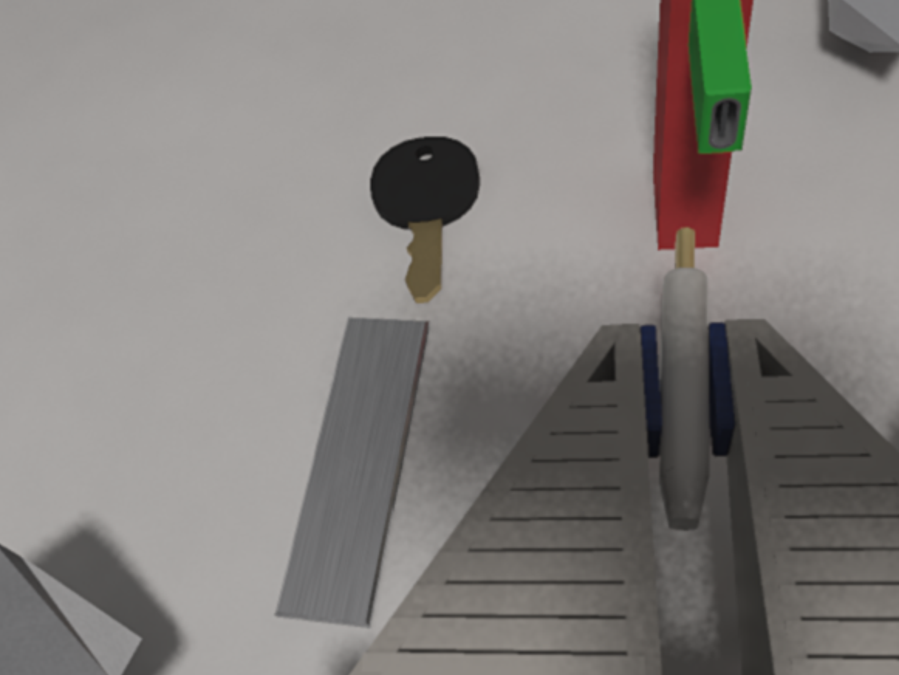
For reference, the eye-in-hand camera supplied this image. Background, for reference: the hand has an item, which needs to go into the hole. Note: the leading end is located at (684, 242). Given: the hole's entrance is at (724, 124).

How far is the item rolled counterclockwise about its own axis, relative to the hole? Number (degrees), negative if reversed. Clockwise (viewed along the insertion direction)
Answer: 0
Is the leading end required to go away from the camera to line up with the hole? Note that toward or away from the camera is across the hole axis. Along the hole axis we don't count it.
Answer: no
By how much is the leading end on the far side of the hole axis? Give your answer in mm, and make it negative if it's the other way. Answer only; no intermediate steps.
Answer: 13
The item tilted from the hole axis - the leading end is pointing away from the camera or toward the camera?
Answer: toward
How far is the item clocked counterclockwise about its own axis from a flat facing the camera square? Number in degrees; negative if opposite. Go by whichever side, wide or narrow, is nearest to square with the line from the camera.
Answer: -3
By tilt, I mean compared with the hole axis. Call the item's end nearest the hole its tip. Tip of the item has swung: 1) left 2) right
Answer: 2
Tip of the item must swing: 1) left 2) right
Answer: 1
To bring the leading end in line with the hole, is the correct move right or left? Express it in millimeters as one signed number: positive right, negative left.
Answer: 7
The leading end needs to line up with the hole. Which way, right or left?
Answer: right
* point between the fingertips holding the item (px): (680, 339)
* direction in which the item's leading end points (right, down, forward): [0.09, -0.92, 0.37]
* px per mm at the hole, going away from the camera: 5.2
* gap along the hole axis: 9 mm
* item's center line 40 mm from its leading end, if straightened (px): (705, 497)
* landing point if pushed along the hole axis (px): (680, 194)
